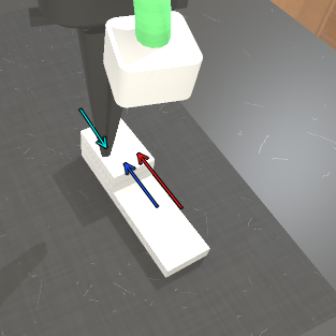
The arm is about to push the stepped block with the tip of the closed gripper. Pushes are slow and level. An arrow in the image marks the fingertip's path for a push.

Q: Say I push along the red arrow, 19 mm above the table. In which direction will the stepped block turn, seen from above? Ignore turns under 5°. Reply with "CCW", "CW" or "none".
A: CCW
